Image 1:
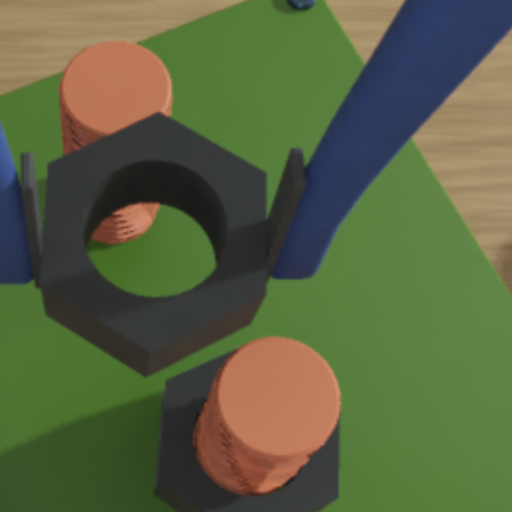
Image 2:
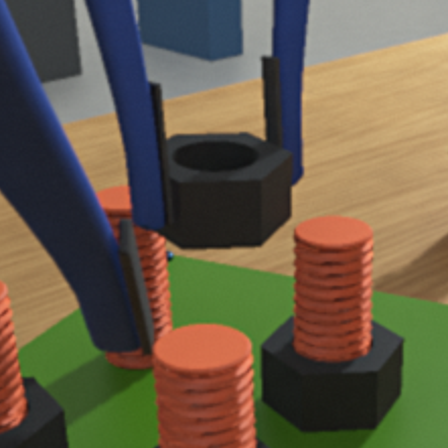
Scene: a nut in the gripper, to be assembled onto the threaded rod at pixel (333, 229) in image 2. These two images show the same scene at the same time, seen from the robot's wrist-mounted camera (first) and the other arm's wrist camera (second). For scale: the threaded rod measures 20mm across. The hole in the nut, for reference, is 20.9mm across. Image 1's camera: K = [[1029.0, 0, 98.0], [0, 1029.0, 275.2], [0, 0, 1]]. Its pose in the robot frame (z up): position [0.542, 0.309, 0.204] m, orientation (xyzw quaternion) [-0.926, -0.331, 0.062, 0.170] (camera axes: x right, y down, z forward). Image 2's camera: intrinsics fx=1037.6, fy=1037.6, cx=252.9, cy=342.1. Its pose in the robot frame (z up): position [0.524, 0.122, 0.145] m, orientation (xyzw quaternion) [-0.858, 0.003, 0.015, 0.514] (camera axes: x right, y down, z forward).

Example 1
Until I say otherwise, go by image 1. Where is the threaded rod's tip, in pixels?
(278, 395)
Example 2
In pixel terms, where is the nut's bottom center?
(149, 264)
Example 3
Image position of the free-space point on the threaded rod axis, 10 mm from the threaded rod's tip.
(289, 378)
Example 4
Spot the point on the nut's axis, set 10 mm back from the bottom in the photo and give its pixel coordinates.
(152, 243)
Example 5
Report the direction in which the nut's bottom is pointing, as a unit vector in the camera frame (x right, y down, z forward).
[0.00, 0.30, 0.95]
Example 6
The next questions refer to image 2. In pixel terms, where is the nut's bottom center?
(216, 221)
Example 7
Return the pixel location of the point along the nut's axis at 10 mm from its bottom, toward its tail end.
(216, 183)
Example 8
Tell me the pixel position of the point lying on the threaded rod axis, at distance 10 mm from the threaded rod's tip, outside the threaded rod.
(333, 190)
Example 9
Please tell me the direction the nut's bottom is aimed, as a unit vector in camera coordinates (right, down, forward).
[0.00, 0.86, 0.51]
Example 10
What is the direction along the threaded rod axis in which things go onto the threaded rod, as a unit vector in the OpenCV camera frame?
[0.03, 0.88, 0.47]
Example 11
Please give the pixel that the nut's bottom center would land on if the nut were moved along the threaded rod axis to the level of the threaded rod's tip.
(216, 226)
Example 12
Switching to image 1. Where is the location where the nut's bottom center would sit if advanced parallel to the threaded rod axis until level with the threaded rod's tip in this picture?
(149, 267)
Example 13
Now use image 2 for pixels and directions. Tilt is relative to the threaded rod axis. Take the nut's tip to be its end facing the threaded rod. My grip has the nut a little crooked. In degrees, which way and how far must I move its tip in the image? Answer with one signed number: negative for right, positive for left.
-1.9°
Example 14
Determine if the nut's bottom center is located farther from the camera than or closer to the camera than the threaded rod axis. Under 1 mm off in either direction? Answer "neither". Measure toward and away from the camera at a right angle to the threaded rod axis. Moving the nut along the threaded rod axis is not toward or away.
Farther
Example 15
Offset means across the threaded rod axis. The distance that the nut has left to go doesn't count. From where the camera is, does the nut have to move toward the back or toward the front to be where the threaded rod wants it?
front
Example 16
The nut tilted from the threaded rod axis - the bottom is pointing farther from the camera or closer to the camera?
Farther
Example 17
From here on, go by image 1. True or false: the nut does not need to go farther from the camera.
True
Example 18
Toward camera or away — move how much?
14 mm toward the camera.
